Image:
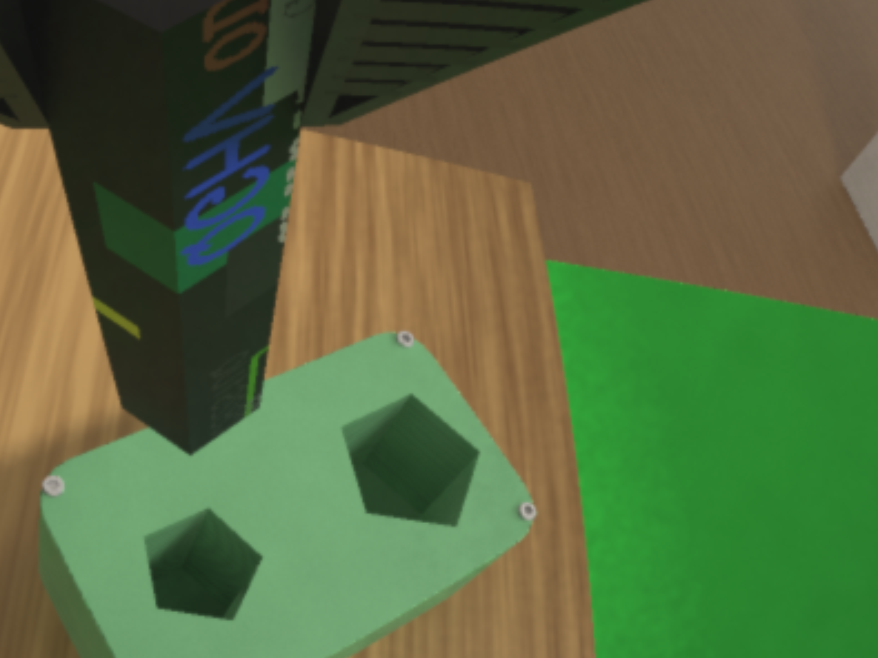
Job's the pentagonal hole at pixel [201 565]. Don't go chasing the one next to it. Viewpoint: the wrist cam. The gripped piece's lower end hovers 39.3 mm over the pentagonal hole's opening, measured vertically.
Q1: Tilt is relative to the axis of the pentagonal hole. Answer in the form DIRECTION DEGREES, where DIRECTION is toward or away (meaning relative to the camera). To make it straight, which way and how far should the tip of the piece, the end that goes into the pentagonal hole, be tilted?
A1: toward 13
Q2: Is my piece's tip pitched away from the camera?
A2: Yes.
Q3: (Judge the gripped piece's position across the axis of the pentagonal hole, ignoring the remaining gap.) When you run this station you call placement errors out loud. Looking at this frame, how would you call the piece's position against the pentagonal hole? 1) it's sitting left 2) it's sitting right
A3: 1
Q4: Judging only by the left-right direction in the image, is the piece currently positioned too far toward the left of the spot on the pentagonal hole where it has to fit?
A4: Yes
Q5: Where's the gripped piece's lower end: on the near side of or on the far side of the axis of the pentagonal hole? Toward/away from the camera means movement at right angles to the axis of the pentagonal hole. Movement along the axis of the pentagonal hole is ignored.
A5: Far side
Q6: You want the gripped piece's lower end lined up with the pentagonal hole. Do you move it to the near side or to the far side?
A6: Near side
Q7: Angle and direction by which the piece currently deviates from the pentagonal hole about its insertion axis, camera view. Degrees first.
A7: 28° clockwise
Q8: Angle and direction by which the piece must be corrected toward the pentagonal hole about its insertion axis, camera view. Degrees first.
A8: 28° counterclockwise
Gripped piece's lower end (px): (190, 386)
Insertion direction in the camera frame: [-0.17, 0.56, 0.81]
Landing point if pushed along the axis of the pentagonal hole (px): (165, 469)
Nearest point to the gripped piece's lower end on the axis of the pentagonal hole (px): (235, 498)
